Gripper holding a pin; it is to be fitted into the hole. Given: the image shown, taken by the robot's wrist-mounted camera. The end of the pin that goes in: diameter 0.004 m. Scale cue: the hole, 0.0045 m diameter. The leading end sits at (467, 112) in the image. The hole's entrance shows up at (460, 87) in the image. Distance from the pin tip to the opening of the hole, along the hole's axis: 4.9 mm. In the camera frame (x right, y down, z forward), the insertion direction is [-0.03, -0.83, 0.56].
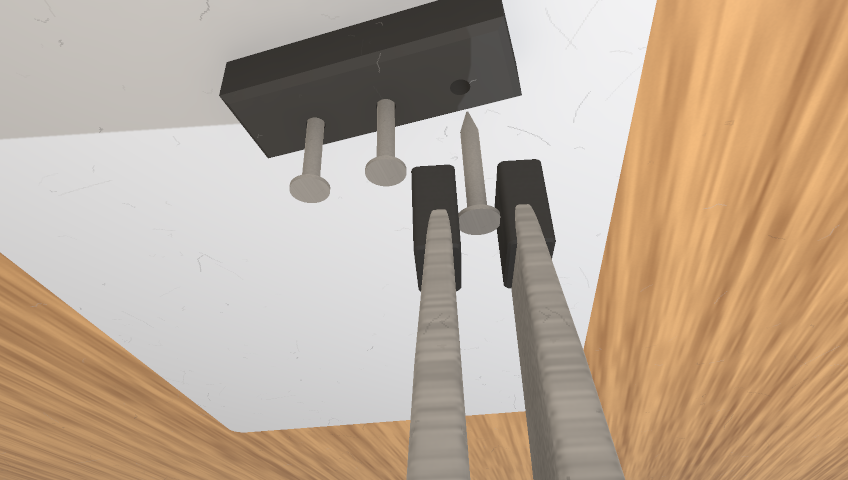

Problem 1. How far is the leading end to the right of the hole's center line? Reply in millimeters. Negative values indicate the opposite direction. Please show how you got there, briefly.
Leading end at (467, 112), hole at (460, 87)
Gap along the axis ≈ 4.9 mm
Pushed straight in, it lands at (465, 97)
Its miss has a component of 4.6 px to the right
Scale that way ≈ 4.49 px/mm
Offset = 4.6 / 4.49 = 1.0 mm
Answer: 1.0
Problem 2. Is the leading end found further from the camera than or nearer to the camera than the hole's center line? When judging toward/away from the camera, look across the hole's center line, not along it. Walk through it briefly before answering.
Leading end at (467, 112), hole at (460, 87)
Gap along the axis ≈ 4.9 mm
Pushed straight in, it lands at (465, 97)
Its miss has a component of 10.4 px further from the camera
Scale that way ≈ 3.39 px/mm
Offset = 10.4 / 3.39 = 3.1 mm
Answer: Further
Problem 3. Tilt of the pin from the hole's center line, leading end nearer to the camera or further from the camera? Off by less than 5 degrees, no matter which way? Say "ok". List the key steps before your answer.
Leading end at (467, 112)
30 mm back along its center line: (478, 222)
If it were straight, that would be at (478, 222)
The difference has a component of 0.0 px further from the camera
At about 3.01 px/mm, that's 0.0 / 3.01 = 0.0 mm
Its rear end leans asin(0.0 / 30) = 0° that way
Answer: ok
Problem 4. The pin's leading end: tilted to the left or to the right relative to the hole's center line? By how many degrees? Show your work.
Leading end at (467, 112)
30 mm back along its center line: (478, 222)
If it were straight, that would be at (478, 222)
The difference has a component of 0.0 px to the left
At about 5.19 px/mm, that's 0.0 / 5.19 = 0.0 mm
Its rear end leans asin(0.0 / 30) = 0° that way
Answer: 0 degrees
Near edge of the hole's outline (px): (459, 79)
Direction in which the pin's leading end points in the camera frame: [-0.03, -0.83, 0.56]
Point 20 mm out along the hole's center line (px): (466, 154)
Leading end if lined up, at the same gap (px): (461, 102)
